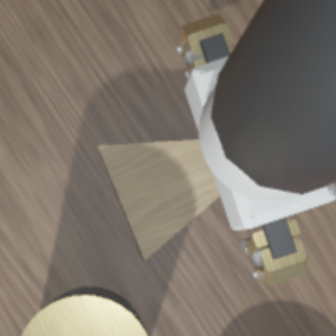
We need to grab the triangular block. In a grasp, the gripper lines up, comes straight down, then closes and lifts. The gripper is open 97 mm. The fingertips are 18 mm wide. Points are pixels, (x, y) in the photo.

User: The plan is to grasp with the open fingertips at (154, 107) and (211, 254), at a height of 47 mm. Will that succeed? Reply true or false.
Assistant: false
